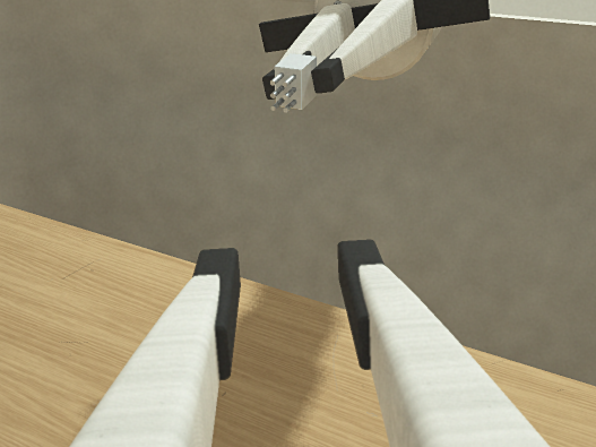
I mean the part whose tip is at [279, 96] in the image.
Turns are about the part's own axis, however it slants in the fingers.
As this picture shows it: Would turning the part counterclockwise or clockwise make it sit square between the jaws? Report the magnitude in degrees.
13 deg counterclockwise
